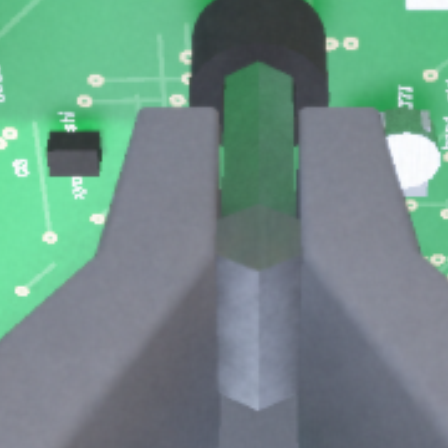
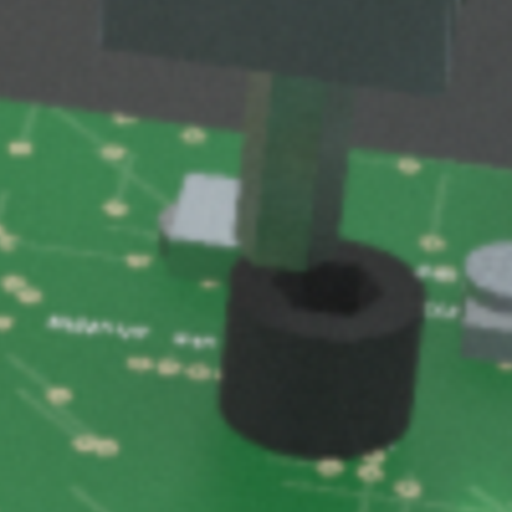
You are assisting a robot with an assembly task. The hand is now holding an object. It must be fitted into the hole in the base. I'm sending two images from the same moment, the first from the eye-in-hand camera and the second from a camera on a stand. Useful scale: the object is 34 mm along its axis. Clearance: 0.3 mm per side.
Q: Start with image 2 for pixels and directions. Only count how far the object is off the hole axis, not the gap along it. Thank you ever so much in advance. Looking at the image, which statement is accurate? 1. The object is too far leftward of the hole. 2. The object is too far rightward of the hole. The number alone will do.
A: 1
